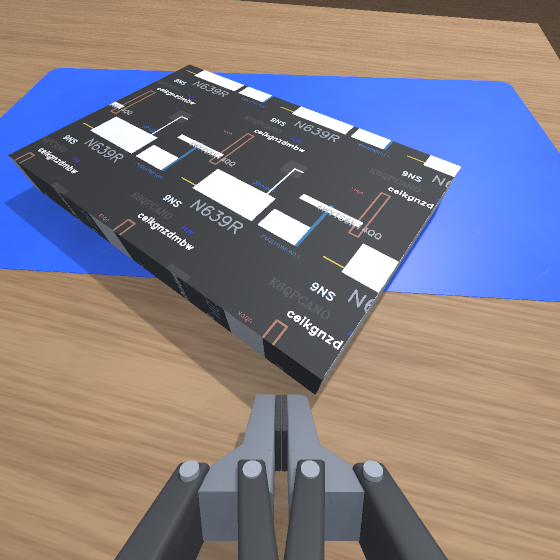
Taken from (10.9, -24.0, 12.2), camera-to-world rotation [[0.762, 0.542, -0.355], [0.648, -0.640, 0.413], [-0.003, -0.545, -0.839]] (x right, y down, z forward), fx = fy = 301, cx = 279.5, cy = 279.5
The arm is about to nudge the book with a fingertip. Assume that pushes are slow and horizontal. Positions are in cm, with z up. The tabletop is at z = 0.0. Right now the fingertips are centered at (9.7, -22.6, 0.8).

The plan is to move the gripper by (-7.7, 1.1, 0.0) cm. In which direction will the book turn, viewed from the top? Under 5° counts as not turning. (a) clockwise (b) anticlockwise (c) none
c

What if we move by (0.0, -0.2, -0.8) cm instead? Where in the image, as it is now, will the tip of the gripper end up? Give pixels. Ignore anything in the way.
(276, 423)
